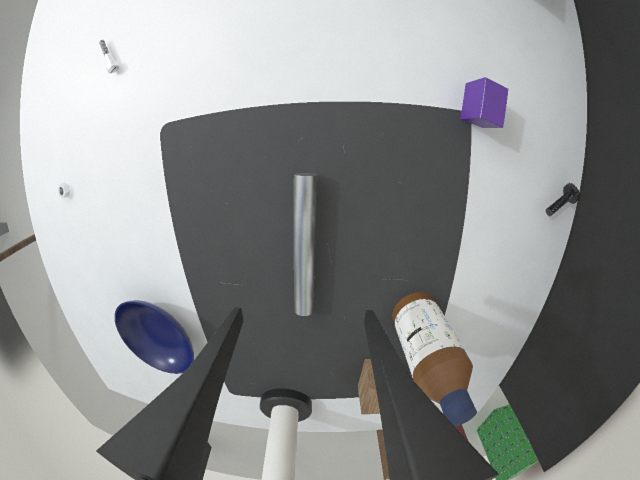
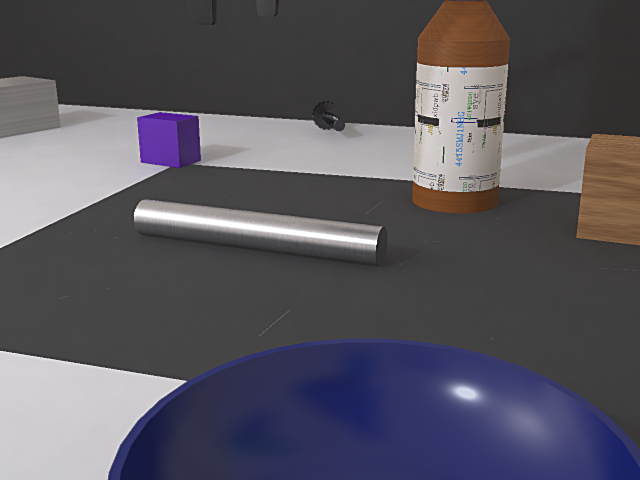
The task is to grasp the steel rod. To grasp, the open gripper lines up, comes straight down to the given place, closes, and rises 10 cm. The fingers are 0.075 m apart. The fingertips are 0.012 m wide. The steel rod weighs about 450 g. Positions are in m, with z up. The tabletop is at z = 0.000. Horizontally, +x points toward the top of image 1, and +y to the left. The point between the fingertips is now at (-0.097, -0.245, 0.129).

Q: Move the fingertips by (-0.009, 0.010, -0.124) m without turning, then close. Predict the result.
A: It's held firmly, and lifts cleanly.

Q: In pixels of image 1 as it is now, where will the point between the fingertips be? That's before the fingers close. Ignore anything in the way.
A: (300, 248)

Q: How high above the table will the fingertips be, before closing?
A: 0.005 m
